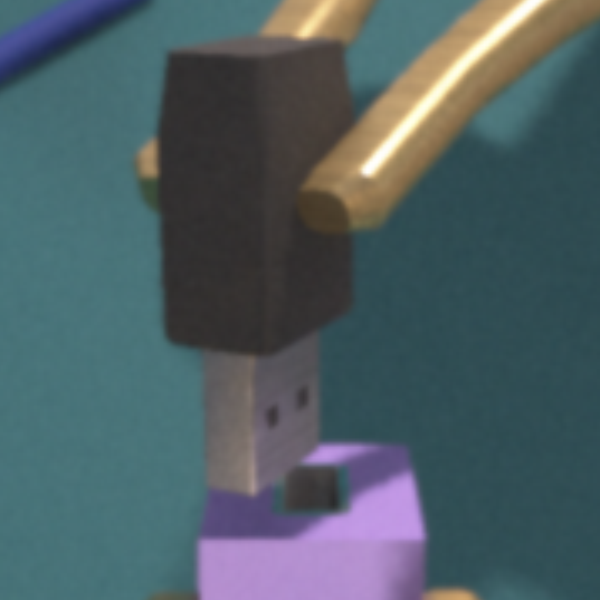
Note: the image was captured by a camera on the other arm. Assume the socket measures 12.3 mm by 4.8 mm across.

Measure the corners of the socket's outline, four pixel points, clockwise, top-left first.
(285, 466), (338, 466), (340, 512), (282, 512)

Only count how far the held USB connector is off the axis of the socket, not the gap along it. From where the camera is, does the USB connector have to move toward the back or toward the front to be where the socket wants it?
back

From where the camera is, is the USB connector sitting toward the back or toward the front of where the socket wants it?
front

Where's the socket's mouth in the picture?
(311, 488)

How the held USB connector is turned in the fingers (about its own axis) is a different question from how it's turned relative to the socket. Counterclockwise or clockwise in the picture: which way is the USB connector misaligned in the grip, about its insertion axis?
counterclockwise

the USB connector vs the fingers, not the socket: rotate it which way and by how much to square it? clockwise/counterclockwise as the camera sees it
clockwise, 7°

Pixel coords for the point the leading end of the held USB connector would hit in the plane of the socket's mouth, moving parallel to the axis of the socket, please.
(264, 506)

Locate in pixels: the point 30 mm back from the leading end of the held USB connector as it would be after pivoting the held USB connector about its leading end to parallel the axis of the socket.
(259, 90)

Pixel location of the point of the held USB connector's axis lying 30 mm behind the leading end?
(258, 92)

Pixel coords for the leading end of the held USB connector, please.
(264, 469)

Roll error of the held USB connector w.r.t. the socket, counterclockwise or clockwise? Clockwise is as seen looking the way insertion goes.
clockwise

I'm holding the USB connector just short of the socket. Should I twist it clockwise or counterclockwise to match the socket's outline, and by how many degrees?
Counterclockwise, 26 degrees.

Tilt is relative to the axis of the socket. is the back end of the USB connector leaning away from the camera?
no

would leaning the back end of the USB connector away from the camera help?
yes
